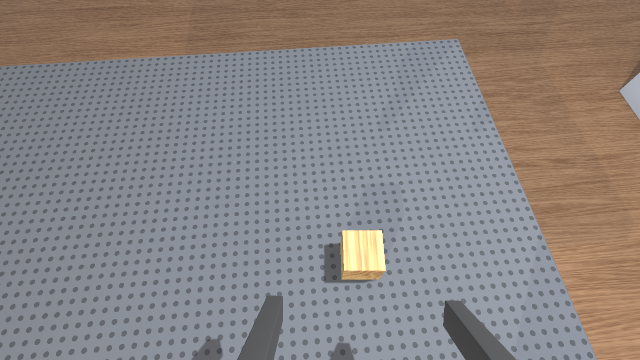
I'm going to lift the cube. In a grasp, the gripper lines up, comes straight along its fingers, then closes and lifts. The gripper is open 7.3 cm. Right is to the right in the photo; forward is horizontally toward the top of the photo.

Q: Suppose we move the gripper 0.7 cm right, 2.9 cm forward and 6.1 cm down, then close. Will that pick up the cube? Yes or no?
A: No

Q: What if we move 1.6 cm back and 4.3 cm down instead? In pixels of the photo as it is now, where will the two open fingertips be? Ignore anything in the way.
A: (289, 351) and (423, 355)

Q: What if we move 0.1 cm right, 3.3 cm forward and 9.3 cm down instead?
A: (299, 278) and (396, 281)

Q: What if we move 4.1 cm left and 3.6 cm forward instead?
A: (206, 233) and (350, 236)
